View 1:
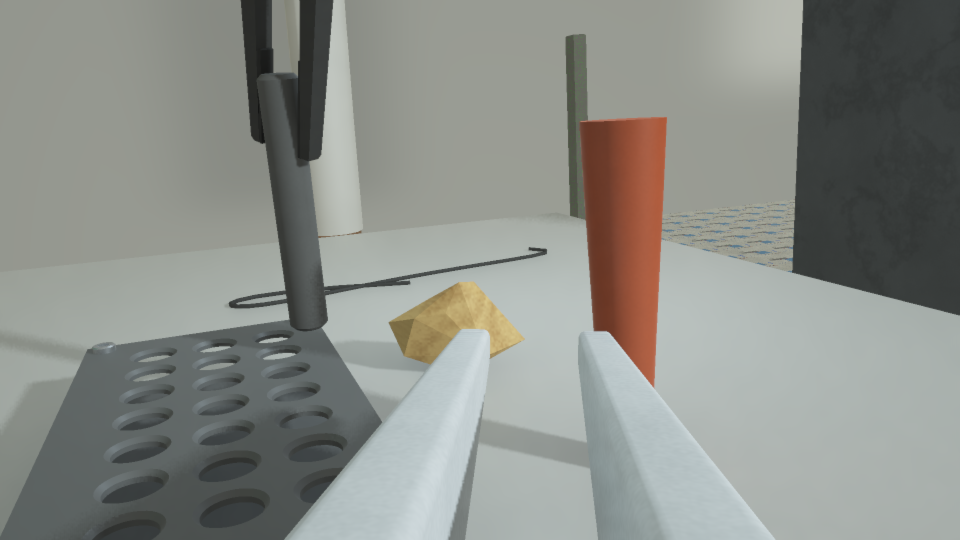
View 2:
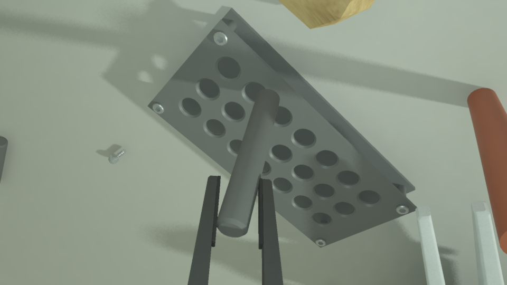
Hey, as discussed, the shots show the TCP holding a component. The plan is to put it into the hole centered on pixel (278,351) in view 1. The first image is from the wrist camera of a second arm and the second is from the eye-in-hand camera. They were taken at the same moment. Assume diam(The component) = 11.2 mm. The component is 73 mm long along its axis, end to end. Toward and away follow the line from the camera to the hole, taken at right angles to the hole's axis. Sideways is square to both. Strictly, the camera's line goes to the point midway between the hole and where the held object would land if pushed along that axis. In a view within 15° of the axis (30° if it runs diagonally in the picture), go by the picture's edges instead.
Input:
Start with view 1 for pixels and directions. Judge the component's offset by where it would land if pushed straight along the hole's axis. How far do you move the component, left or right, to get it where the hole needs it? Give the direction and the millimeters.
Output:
9.8 mm left

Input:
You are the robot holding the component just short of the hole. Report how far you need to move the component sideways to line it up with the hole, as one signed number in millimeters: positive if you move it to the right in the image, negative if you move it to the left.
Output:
-9.8 mm

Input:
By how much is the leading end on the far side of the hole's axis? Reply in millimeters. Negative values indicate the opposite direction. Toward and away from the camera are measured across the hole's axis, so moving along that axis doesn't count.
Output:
-3.1

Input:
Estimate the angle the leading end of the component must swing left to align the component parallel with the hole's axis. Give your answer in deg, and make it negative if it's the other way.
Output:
1

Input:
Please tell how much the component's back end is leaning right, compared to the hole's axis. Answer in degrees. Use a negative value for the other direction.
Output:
-1

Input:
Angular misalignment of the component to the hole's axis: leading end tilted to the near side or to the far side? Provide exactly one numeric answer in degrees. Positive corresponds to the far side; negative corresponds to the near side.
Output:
7

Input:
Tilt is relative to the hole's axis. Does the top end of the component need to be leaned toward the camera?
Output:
No
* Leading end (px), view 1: (309, 325)
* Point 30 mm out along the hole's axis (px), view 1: (267, 255)
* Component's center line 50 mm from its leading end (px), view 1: (288, 160)
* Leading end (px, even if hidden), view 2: (268, 96)
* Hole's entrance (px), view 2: (254, 93)
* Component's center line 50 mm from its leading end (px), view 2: (245, 177)
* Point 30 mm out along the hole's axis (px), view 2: (236, 128)
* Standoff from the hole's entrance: 7.9 mm
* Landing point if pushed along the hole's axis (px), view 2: (272, 88)
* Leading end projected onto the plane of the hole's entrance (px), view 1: (312, 350)
